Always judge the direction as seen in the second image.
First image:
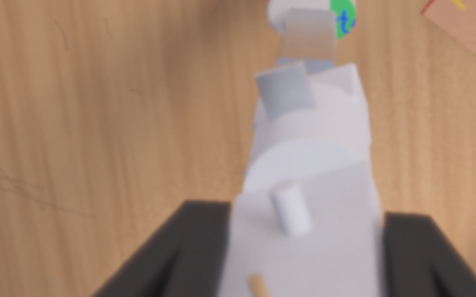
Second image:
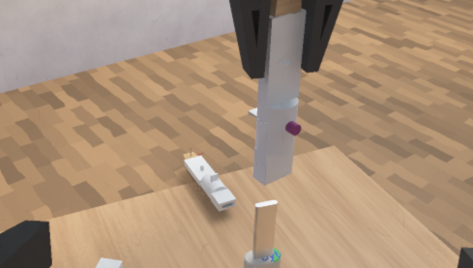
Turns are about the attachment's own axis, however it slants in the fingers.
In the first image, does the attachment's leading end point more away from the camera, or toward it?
Away
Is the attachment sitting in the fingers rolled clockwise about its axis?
No
